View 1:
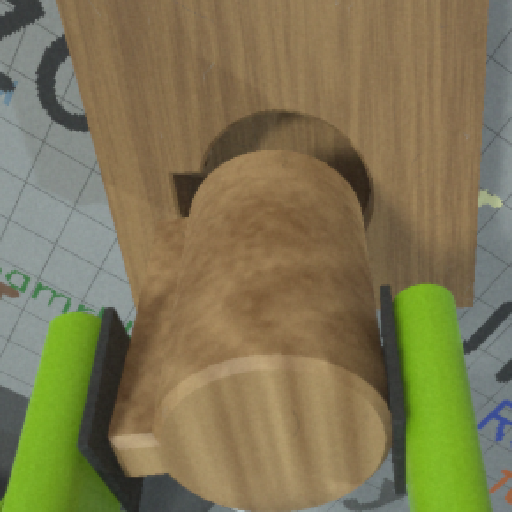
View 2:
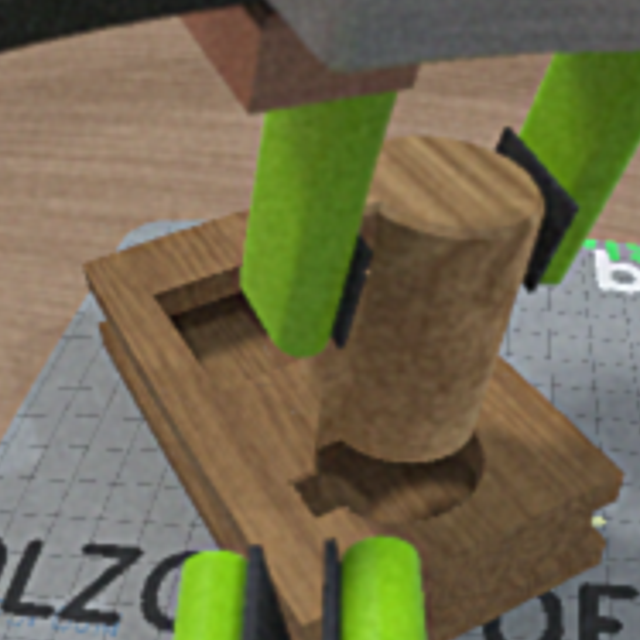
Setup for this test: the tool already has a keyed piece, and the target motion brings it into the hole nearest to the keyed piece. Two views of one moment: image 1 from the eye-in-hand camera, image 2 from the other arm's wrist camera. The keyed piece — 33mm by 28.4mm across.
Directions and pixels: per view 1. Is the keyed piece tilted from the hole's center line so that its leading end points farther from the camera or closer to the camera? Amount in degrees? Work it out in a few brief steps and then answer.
If it were straight, the keyed piece would be seen about 28° from end-on
It's seen about 34° from end-on
Its back end leans 34 - 28 = 6° farther from the camera, so its leading end points closer to the camera
So: closer, 6°

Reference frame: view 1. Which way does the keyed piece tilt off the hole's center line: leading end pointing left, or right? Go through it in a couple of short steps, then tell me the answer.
Leading end at (277, 223)
30 mm back along its center line: (275, 348)
If it were straight, that would be at (248, 326)
The difference has a component of 31.9 px right
At about 7.55 px/mm, that's 31.9 / 7.55 = 4.2 mm
Its back end leans asin(4.2 / 30) = 8° that way, so its leading end points left
So: left

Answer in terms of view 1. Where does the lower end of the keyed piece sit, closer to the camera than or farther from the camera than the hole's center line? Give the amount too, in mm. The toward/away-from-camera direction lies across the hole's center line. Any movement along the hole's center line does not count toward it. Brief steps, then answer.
View 1: leading end at (277, 223), hole at (285, 197)
View 2: leading end at (397, 407), hole at (399, 458)
Let g be the gap along the axis, d the offset away from view 1's camera, and s the offset to the right in view 1
s ≈ -0.2 mm
In view 1 it looks 4.5 mm out along the axis: 0.43 g + 0.9 d = 4.5
In view 2 it looks 9.1 mm out along the axis: 0.72 g - 0.69 d + 0.13 s = 9.1
Solving: g = 12.0 mm, d = -0.7 mm
So: closer, 0.7 mm

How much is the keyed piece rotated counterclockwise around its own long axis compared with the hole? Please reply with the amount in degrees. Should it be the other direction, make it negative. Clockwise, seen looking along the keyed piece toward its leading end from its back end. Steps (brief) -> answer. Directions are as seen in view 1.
Across its leading end, its midline runs from (185, 233) to (369, 214)
Matched to the hole, that would run from (184, 231) to (369, 216)
So it's rolled about 1° counterclockwise
So: +1
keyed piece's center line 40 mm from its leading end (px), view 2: (440, 218)
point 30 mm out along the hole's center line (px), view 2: (399, 327)
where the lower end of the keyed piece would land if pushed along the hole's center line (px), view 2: (397, 455)
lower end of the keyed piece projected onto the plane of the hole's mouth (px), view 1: (285, 193)
